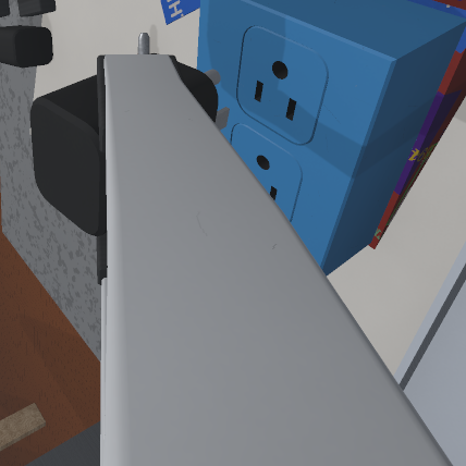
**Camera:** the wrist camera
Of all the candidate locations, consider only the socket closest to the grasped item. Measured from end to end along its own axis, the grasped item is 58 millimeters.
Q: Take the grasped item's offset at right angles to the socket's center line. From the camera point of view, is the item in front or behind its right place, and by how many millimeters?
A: Behind, 6 mm
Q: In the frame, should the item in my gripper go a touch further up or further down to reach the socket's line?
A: down
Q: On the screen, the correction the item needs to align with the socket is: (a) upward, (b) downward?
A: (b) downward
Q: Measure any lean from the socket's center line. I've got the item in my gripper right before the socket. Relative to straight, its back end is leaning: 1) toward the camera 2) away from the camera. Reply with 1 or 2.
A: 1
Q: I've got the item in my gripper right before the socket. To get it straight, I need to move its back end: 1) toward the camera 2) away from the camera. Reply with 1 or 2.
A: 2
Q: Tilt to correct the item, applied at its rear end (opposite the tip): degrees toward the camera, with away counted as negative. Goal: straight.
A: -12°
